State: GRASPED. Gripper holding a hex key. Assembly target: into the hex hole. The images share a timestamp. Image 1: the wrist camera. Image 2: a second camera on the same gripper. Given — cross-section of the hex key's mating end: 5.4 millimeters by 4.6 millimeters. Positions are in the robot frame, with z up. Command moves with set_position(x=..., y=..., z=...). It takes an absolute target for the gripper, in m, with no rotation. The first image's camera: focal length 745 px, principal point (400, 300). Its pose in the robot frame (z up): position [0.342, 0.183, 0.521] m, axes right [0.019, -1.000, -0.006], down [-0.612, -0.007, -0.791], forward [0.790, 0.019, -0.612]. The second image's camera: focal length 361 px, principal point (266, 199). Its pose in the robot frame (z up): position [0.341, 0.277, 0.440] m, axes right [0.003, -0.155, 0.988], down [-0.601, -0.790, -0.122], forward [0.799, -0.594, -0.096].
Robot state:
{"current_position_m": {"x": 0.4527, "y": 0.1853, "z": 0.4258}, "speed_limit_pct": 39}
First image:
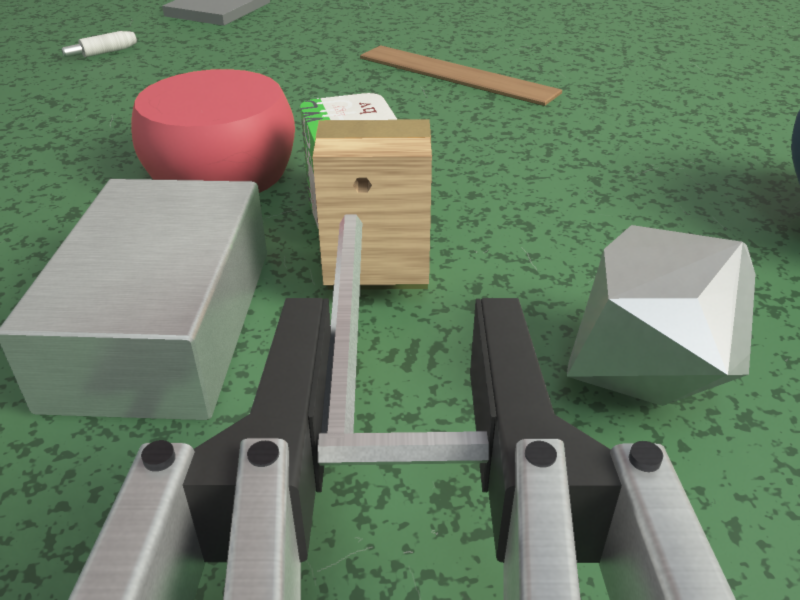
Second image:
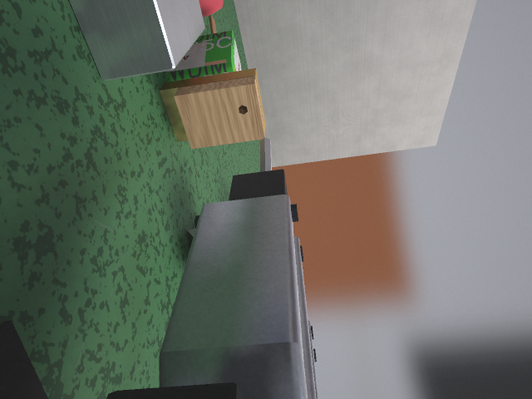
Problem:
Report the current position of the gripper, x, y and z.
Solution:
{"x": 0.4527, "y": 0.1853, "z": 0.4258}

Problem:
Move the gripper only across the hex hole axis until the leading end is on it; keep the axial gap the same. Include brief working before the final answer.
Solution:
Now at {"x": 0.4527, "y": 0.1853, "z": 0.4258}
Move by {"x": 0.0000, "y": -0.0007, "z": -0.0131}
x: 0.4527 + 0.0000 = 0.4527
y: 0.1853 - 0.0007 = 0.1846
z: 0.4258 - 0.0131 = 0.4127
=> set_position(x=0.4527, y=0.1846, z=0.4127)
